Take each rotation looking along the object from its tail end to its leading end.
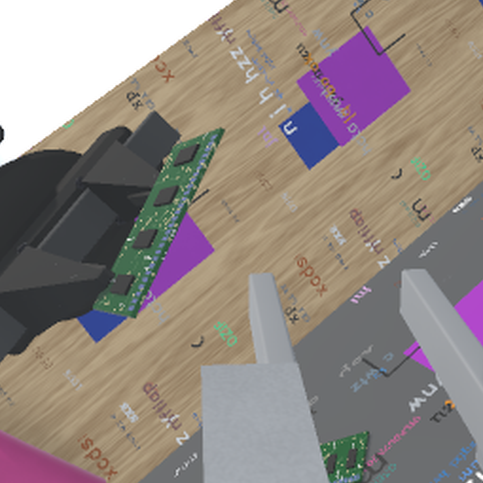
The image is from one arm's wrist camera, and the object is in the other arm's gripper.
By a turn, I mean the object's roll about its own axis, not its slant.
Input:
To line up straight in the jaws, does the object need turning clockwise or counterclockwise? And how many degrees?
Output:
11° counterclockwise
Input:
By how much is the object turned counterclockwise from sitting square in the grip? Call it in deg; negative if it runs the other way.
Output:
-11
